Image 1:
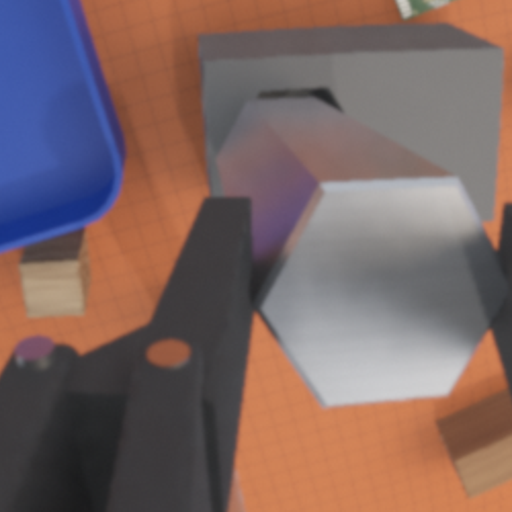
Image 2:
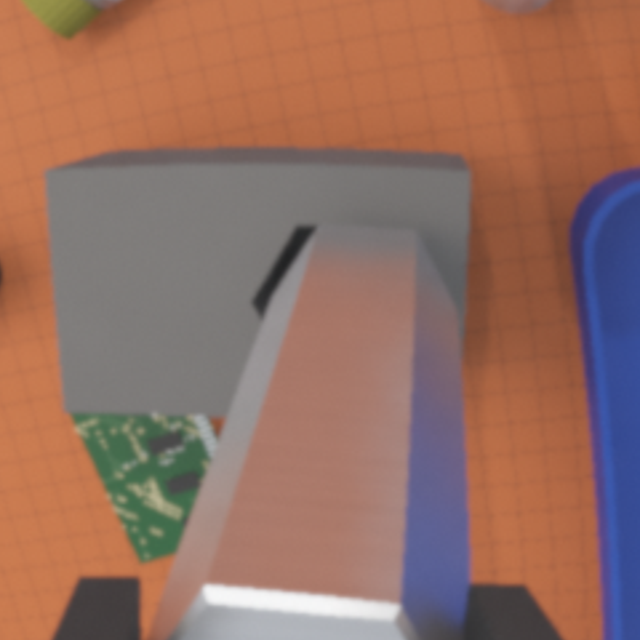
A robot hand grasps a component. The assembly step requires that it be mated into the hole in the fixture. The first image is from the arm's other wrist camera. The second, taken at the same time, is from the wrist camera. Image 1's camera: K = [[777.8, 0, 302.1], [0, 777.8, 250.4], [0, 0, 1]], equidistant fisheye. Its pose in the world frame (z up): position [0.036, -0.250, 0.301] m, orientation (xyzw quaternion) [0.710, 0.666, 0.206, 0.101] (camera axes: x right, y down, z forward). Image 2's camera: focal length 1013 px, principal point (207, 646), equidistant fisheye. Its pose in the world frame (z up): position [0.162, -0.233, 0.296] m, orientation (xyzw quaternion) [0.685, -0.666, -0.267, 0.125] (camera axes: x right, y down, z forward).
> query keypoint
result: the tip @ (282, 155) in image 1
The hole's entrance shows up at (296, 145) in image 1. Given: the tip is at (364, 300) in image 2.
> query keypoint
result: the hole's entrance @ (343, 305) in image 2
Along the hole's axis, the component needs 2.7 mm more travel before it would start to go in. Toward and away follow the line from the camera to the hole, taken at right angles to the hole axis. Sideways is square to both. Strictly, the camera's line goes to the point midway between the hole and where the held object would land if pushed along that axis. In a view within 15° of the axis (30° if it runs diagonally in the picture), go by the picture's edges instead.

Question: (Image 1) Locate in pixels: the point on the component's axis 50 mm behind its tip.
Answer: (306, 187)

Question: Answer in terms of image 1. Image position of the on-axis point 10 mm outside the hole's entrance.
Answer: (301, 155)

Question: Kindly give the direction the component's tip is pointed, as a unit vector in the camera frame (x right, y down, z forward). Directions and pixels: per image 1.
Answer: [-0.15, -0.28, 0.95]

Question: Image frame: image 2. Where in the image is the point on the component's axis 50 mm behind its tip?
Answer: (350, 398)

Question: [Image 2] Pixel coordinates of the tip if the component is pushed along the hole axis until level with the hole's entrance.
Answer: (365, 298)

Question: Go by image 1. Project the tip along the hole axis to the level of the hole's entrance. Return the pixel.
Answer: (280, 152)

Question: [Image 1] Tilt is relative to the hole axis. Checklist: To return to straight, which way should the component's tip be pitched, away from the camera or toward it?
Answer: The tip should be pitched 8° toward the camera.

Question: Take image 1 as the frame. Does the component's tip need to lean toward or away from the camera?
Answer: It needs to lean toward the camera.

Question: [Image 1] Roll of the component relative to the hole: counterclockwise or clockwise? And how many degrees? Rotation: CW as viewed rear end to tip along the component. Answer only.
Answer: Clockwise, 2°

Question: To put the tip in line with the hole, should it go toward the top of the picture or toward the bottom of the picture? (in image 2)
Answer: Down
